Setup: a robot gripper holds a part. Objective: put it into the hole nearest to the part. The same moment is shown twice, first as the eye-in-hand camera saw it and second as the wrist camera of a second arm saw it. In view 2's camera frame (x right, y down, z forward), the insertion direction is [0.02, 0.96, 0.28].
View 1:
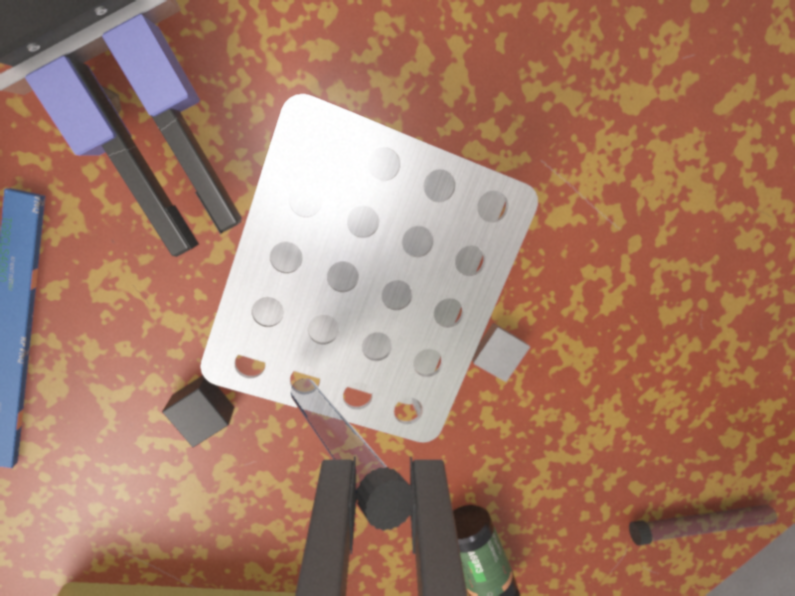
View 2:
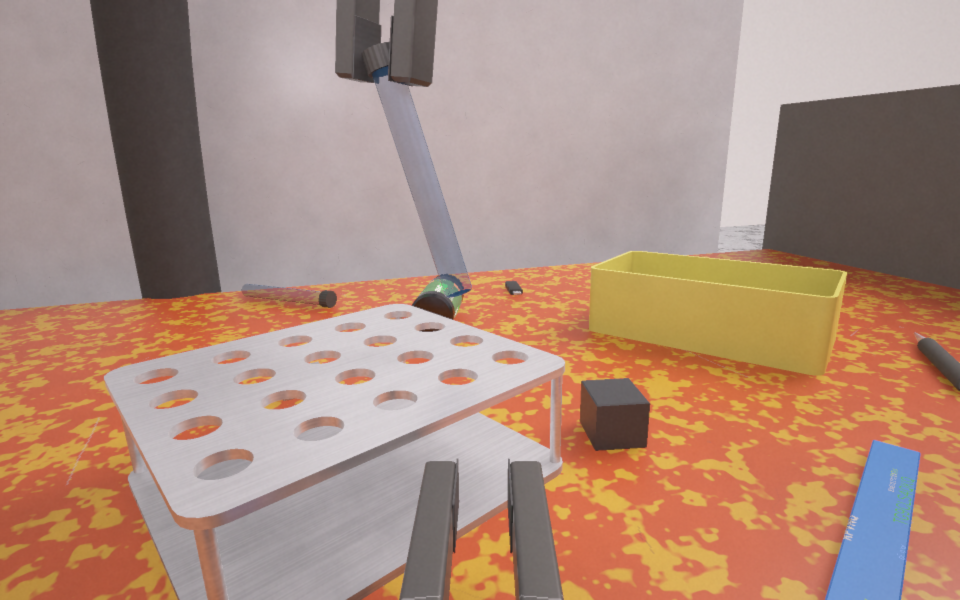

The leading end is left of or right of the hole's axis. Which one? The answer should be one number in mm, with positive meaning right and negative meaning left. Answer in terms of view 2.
-2.8
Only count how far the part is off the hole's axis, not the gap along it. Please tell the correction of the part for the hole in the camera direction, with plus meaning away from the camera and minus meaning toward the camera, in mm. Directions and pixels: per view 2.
+5.0 mm
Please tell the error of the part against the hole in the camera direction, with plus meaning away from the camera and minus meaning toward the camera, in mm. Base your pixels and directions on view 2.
-5.0 mm
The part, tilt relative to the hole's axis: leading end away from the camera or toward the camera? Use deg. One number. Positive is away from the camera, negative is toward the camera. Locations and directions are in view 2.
-4.0
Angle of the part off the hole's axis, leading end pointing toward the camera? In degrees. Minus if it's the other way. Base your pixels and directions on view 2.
4.0
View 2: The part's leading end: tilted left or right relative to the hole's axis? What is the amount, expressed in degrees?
right, 15.8 degrees
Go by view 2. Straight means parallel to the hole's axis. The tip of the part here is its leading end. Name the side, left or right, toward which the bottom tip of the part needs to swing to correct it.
left
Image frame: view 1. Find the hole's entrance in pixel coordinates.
[305, 380]
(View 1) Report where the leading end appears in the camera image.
[303, 390]
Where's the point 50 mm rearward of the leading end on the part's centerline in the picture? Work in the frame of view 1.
[332, 429]
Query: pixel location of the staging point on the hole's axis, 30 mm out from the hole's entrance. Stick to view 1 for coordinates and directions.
[303, 405]
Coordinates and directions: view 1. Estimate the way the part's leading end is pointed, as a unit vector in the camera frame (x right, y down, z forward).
[-0.38, -0.16, 0.91]
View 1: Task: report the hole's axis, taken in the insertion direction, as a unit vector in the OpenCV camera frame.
[-0.12, -0.26, 0.96]
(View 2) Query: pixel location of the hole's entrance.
[466, 340]
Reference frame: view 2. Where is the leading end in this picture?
[459, 293]
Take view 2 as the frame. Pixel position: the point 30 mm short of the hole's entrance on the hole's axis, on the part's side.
[464, 281]
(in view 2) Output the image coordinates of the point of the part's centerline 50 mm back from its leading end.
[425, 189]
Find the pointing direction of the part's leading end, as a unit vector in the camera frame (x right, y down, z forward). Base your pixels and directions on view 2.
[0.29, 0.93, 0.21]
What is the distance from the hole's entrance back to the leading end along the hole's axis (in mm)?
25.7 mm
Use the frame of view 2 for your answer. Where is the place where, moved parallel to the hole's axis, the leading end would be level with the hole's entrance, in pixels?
[460, 344]
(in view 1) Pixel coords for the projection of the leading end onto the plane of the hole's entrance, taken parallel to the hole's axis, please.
[304, 370]
